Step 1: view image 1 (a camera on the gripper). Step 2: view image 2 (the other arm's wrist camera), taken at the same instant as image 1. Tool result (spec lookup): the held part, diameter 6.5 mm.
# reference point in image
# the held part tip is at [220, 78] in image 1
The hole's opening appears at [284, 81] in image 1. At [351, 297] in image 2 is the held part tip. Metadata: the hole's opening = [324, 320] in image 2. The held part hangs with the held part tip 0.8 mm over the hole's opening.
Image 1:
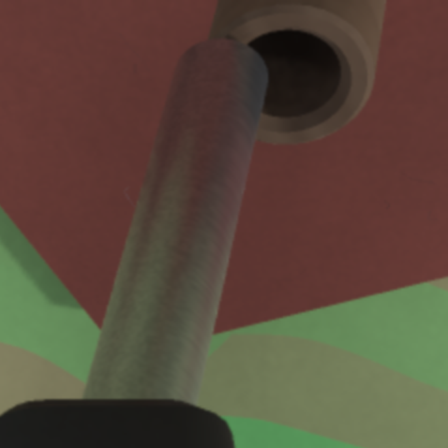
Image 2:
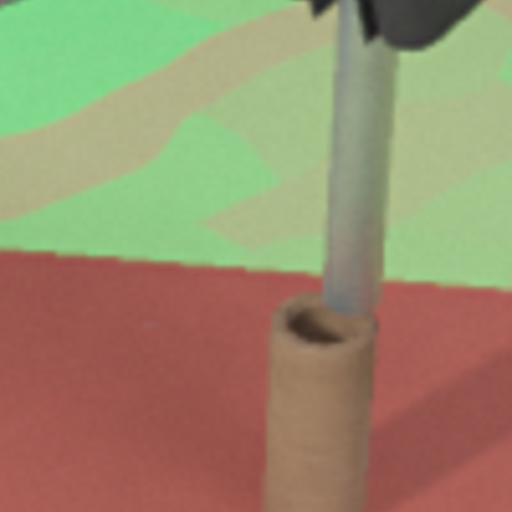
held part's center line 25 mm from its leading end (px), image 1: [153, 344]
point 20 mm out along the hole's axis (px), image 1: [241, 289]
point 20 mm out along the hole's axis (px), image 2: [332, 165]
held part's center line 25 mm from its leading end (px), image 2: [363, 102]
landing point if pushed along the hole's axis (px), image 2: [351, 303]
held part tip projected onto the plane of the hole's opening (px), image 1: [222, 70]
